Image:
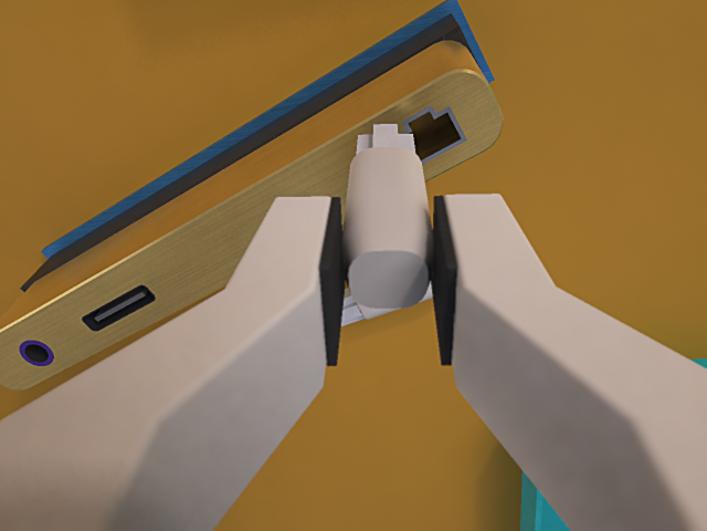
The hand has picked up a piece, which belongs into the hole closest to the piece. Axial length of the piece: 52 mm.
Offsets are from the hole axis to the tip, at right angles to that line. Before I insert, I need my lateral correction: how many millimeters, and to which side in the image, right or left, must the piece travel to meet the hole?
10.1 mm, right
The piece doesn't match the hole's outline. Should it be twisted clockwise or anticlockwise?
anticlockwise
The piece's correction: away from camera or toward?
Away from the camera.
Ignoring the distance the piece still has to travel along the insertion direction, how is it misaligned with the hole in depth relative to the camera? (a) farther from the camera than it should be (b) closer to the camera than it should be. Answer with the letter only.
b
